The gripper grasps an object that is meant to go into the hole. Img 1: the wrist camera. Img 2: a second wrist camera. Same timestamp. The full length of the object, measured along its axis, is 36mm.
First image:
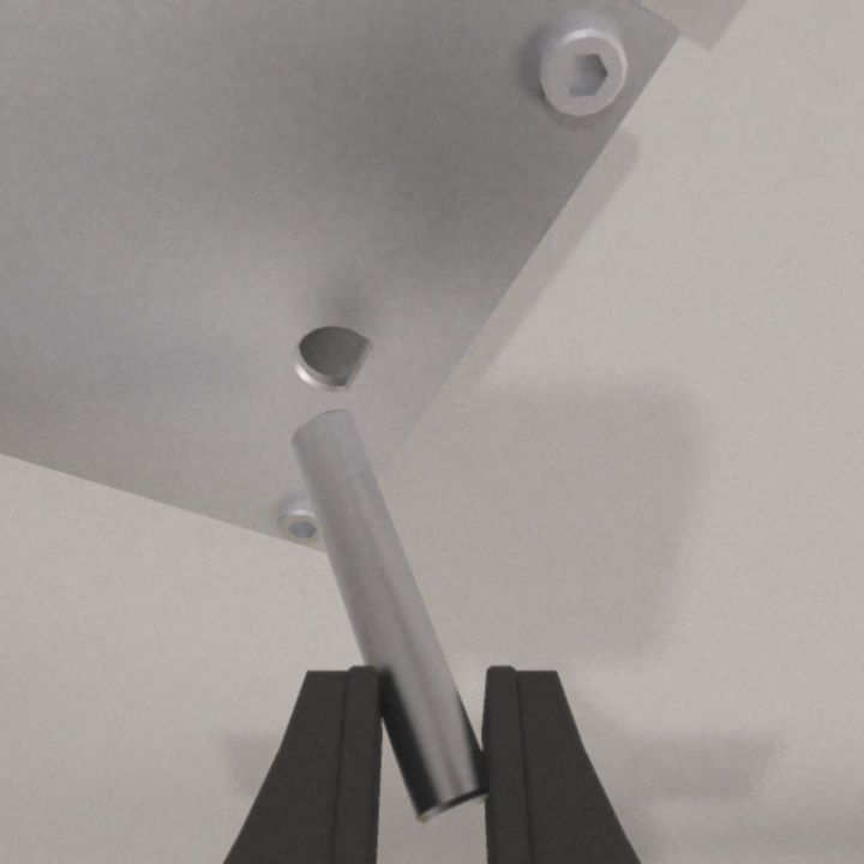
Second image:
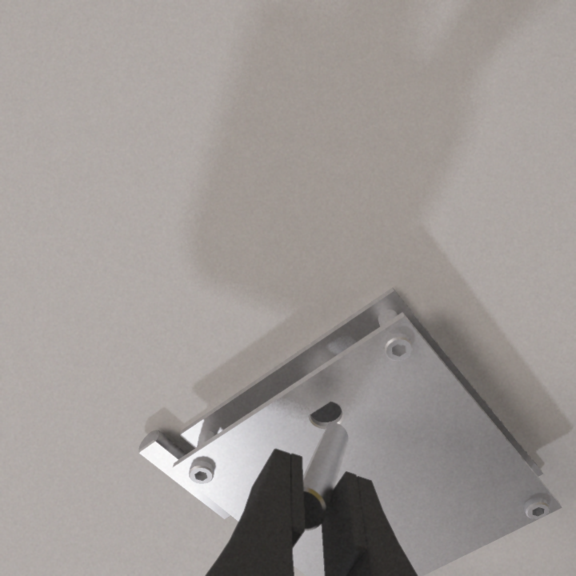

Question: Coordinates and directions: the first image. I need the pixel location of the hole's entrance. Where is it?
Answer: (335, 359)

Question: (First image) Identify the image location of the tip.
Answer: (327, 430)

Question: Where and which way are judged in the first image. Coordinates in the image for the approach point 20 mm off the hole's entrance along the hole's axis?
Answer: (314, 505)

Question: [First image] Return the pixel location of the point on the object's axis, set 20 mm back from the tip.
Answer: (396, 618)

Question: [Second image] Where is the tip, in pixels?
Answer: (332, 437)

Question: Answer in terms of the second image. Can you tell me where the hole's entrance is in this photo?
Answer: (326, 415)

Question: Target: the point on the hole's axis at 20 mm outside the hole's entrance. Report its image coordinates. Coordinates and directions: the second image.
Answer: (333, 476)

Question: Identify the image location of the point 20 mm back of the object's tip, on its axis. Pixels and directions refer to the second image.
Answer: (318, 472)

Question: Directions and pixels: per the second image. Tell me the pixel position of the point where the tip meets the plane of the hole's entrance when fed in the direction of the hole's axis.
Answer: (329, 411)

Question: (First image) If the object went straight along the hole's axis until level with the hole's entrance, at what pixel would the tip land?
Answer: (336, 370)

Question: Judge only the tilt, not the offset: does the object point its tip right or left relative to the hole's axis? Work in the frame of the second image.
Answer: Right

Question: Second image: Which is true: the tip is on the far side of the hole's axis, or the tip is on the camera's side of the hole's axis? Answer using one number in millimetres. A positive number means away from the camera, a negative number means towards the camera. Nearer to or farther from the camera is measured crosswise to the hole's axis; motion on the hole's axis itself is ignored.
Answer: -1

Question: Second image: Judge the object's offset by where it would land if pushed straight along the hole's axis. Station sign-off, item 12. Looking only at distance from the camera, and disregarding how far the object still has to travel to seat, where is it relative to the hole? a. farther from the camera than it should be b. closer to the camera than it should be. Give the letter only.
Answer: b

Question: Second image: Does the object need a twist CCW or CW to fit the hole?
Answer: It needs a 27° twist CW.

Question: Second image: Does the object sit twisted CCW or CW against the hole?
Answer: It sits twisted 27° CCW.

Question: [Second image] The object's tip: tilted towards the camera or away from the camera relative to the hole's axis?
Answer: Away

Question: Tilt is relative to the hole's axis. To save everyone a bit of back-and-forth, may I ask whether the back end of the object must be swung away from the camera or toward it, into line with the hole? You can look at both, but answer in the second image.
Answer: Away
